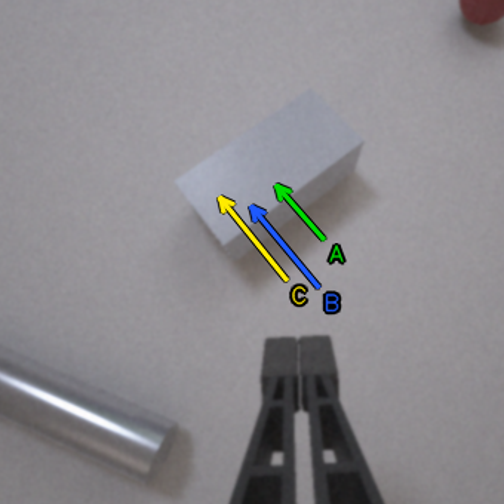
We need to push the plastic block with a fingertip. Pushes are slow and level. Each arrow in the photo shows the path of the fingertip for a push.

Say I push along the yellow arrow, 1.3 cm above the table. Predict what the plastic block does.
It slides, and turns clockwise by about 35° (seen from above).
